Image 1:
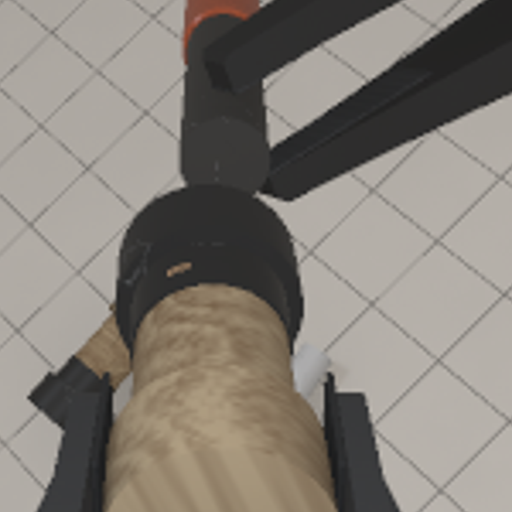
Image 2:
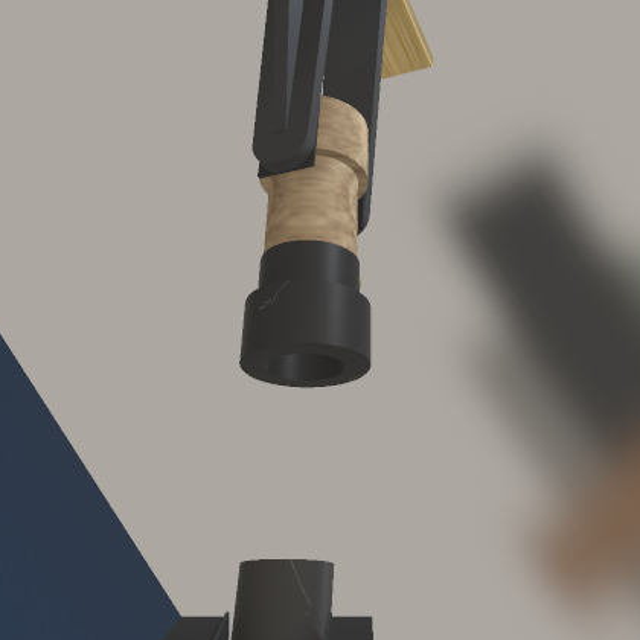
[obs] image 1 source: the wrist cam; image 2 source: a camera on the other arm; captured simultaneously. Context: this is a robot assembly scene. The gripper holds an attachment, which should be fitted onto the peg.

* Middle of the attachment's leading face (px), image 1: (207, 265)
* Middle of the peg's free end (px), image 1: (224, 162)
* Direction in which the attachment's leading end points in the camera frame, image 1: [-0.04, -0.58, 0.81]
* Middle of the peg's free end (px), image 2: (287, 563)
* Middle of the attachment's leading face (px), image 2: (306, 367)
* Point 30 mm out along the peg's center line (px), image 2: (301, 398)
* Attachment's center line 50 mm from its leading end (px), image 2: (314, 170)
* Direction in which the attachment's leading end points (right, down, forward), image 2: [0.04, 0.89, -0.46]
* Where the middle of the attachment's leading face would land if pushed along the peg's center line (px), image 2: (289, 565)
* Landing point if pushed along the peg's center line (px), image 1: (209, 168)

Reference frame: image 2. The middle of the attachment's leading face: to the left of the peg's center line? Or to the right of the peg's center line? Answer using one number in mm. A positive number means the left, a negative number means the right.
-0.4

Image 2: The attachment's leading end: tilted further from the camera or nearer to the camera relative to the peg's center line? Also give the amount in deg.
Further, 1°

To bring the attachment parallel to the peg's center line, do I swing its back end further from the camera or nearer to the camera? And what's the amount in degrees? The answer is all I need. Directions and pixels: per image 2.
Further, 1°

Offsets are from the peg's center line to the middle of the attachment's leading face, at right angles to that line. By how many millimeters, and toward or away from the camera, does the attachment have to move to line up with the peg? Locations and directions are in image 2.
3.0 mm toward the camera.

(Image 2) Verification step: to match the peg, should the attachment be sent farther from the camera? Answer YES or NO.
NO

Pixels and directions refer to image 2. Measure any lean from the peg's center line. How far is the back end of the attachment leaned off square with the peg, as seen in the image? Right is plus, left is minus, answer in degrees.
-2°

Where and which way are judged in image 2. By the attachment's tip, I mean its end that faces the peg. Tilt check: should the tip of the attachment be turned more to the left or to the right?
left
